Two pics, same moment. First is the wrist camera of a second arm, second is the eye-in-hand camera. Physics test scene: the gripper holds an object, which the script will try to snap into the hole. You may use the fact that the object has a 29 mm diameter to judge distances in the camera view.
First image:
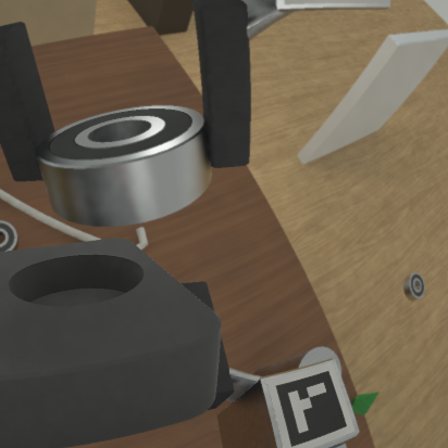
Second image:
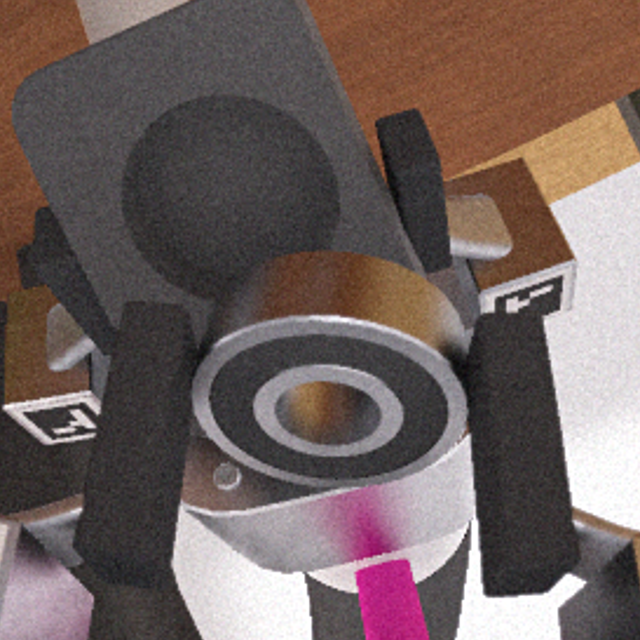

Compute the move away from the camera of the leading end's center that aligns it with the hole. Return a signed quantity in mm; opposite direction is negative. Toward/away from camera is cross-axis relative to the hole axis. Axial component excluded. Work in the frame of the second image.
-6.5
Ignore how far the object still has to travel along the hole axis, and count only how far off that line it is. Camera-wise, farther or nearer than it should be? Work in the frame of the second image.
Farther
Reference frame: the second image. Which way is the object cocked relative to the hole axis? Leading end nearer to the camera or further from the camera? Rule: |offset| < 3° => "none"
Nearer
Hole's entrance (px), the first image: (75, 276)
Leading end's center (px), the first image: (129, 181)
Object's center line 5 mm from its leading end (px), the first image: (124, 155)
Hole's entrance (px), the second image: (228, 204)
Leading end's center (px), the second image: (334, 348)
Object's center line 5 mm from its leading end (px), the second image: (331, 381)
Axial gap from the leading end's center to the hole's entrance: 21.8 mm
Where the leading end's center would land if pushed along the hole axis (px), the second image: (336, 270)
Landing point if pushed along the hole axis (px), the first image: (137, 294)
